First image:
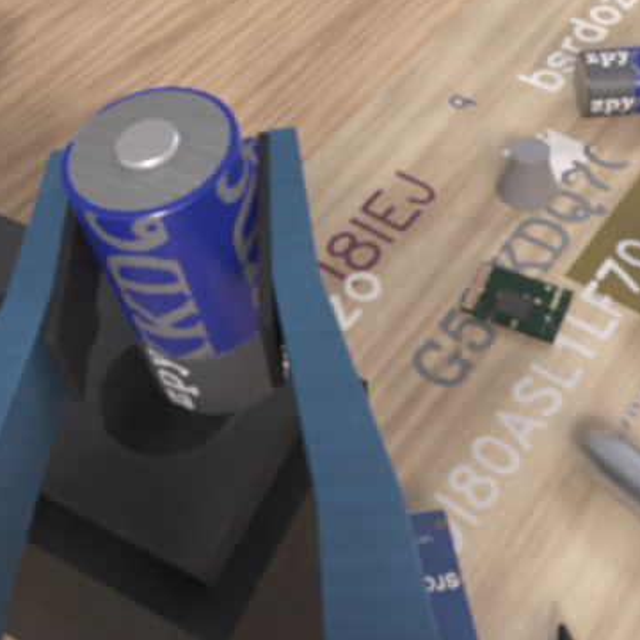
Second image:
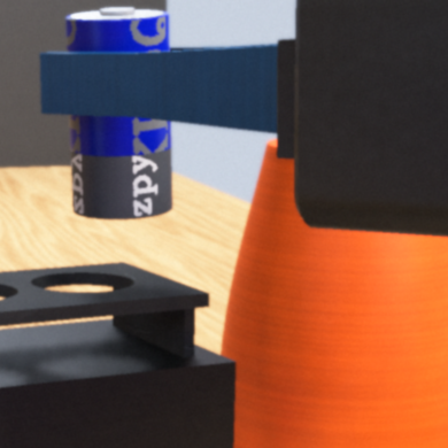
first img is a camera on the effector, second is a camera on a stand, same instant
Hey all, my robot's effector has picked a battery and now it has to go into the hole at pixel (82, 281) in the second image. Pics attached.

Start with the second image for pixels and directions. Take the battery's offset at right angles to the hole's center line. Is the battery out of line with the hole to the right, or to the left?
right
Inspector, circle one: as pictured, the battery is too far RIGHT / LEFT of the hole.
Right
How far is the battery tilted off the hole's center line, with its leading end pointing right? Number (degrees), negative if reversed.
2.2
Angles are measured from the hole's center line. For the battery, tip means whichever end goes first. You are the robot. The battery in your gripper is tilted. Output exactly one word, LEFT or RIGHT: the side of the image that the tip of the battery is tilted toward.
RIGHT
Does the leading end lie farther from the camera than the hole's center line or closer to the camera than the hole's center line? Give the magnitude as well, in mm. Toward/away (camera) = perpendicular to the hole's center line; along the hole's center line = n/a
9 mm farther
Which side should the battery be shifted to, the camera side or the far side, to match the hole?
The camera side, 9 mm.
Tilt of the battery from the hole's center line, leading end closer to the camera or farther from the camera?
Farther
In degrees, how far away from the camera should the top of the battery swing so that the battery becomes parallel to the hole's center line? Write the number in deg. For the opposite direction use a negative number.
3.4
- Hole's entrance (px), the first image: [167, 391]
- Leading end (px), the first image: [224, 347]
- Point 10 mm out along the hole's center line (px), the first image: [157, 361]
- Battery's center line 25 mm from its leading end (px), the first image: [190, 257]
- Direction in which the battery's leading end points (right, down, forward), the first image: [0.20, 0.71, 0.68]
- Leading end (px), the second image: [122, 210]
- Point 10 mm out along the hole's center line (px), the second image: [82, 243]
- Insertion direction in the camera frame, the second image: [0.00, 0.97, 0.23]
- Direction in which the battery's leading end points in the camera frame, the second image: [0.04, 0.96, 0.29]
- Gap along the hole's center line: 17 mm
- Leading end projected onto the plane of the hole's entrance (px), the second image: [122, 275]
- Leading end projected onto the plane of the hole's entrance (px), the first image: [238, 400]
